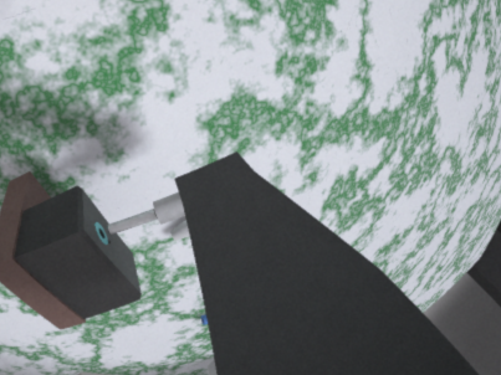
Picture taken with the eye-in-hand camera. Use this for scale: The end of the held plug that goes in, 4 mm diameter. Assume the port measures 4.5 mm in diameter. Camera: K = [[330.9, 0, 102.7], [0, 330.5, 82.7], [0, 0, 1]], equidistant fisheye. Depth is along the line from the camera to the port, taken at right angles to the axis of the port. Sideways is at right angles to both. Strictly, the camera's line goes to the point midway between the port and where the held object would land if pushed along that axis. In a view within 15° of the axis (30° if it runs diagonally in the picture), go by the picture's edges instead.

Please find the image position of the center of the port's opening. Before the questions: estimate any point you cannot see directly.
[101, 233]

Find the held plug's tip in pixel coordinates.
[108, 229]

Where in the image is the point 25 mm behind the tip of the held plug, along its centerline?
[176, 205]

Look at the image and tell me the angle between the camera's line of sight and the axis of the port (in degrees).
73.2°

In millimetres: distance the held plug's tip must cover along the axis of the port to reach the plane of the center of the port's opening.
2.8 mm

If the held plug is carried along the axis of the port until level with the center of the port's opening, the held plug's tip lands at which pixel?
[101, 233]

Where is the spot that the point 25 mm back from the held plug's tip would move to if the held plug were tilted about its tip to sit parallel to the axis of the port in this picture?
[173, 198]

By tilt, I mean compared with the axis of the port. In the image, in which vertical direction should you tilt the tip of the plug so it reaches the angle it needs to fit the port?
Down

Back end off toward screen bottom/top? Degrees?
Toward screen bottom, 6.4°

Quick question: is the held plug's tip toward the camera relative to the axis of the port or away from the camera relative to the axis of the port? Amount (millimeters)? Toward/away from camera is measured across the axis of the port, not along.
away, 0.1 mm
